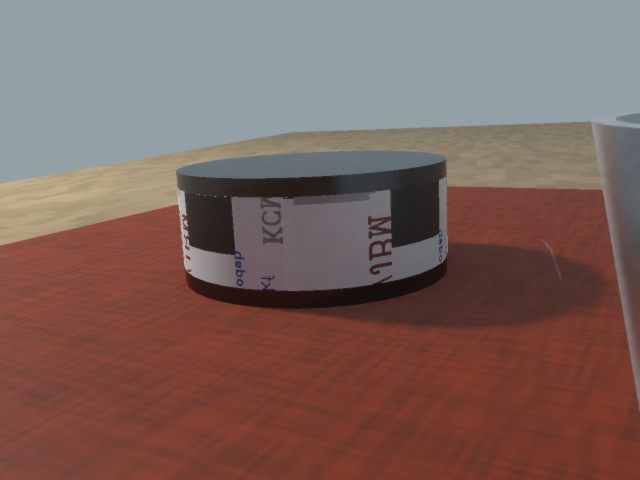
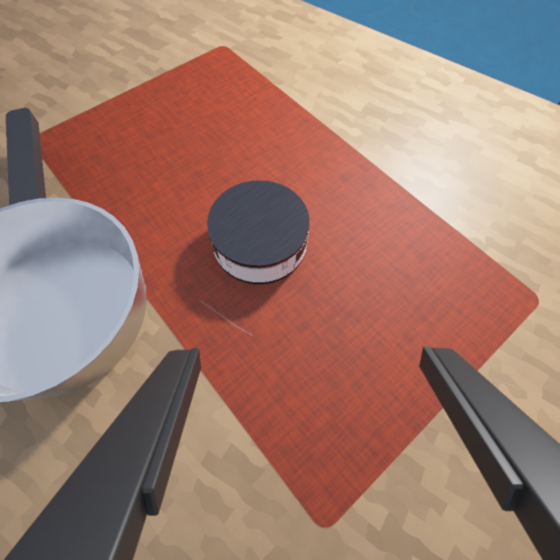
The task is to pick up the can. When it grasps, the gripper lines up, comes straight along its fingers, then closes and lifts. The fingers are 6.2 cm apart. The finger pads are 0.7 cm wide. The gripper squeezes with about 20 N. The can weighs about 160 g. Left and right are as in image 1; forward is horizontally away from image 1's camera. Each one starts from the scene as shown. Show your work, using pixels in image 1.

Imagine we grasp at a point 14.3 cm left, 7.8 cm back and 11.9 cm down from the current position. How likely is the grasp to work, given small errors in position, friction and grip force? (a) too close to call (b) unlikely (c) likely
Open fingertips: (251, 73) and (311, 58)
Their height above the table: 6.5 cm
Way in: clear.
Between the pads: nothing. They close 3.5 cm to the side of it.
Answer: b

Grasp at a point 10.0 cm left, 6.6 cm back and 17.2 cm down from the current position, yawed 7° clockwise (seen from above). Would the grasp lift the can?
Open fingertips: (383, 208) and (452, 239)
Their height above the table: 1.2 cm
Way in: clear.
The fingers overlap it by 1.2 cm from their tips.
They meet a corner or a slope.
That's too steep for friction to hold.
Answer: No.
